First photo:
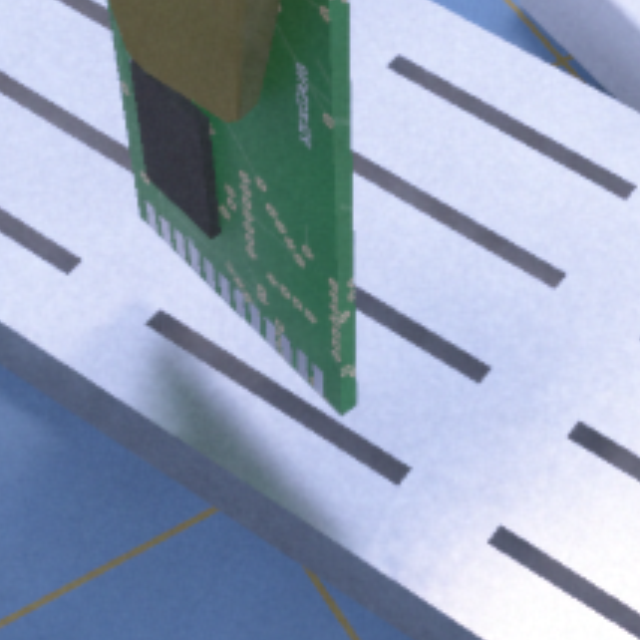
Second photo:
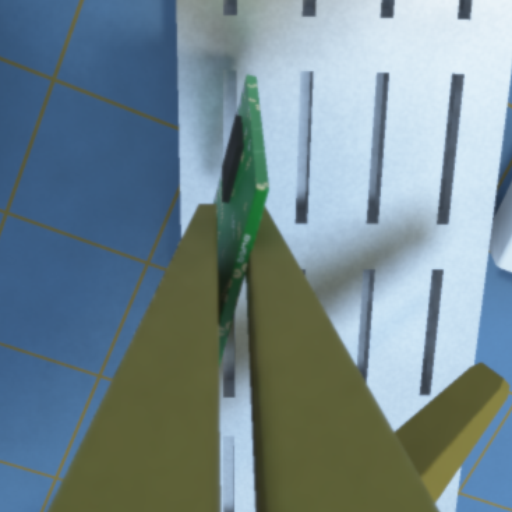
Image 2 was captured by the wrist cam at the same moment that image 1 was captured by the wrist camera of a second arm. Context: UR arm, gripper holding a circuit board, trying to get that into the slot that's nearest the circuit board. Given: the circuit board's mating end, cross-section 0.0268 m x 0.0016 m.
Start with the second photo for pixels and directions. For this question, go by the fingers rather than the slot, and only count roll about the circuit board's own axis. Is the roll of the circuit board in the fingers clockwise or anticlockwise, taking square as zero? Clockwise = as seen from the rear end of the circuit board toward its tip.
Clockwise

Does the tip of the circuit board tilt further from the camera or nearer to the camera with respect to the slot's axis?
Further

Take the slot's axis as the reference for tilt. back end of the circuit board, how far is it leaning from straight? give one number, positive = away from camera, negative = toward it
-3°

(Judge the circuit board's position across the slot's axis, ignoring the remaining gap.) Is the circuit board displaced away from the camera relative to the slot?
No

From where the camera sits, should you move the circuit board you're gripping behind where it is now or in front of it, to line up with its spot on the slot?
Behind

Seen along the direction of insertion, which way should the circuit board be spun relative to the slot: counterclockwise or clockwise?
It should be spun counterclockwise.

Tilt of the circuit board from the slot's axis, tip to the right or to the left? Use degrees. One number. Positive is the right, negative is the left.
0
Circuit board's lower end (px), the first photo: (244, 309)
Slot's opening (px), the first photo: (275, 394)
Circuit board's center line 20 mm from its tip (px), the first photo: (230, 156)
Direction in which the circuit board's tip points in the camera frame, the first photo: [0.02, 0.62, 0.78]
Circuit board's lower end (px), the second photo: (230, 155)
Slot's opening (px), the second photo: (229, 149)
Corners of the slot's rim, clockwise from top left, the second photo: (223, 70), (236, 70), (235, 223), (223, 223)
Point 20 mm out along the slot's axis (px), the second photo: (231, 198)
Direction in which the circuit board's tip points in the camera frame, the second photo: [-0.08, -0.47, 0.88]
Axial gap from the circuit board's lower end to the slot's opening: 11 mm
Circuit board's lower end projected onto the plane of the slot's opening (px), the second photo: (229, 131)
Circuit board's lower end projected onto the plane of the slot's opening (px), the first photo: (246, 376)

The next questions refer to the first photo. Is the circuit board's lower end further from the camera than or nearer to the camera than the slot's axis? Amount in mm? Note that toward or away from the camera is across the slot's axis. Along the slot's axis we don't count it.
Further, 2 mm

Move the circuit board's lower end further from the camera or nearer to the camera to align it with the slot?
Nearer
